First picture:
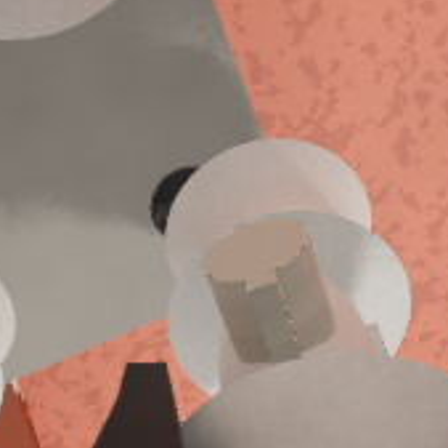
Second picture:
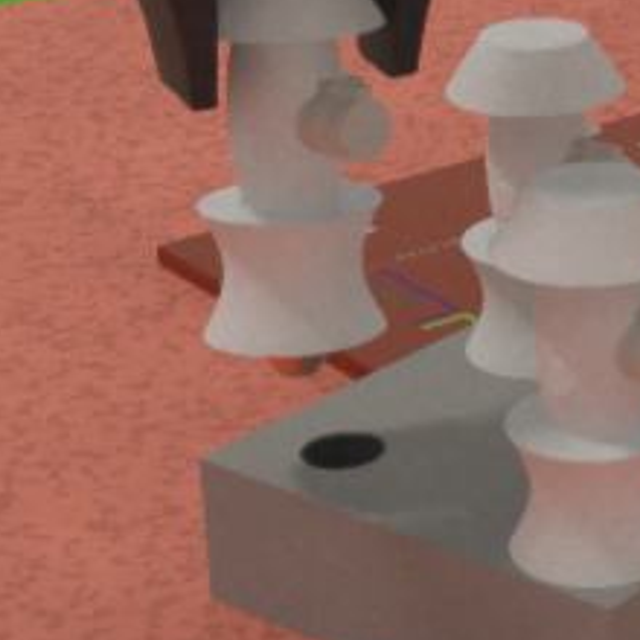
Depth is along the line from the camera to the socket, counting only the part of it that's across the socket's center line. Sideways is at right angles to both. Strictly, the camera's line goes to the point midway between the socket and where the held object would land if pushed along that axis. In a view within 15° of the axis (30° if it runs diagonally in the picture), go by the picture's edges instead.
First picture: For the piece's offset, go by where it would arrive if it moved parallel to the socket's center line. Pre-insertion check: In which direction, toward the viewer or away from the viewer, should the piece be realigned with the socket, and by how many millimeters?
Away from the viewer, 2 mm
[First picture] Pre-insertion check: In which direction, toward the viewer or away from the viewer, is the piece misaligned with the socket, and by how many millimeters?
Toward the viewer, 2 mm
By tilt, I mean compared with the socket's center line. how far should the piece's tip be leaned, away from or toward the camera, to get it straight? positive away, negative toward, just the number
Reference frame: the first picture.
+3.9°
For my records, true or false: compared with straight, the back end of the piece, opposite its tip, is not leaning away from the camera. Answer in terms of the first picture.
False
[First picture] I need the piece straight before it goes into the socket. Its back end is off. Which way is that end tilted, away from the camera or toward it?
Away from the camera.
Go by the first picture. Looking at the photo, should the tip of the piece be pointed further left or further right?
It should be pointed further left.
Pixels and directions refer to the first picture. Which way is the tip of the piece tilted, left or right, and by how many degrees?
Right, 5.0 degrees
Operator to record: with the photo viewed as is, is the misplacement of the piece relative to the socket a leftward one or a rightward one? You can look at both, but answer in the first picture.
Rightward
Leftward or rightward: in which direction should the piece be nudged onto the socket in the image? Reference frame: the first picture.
Leftward
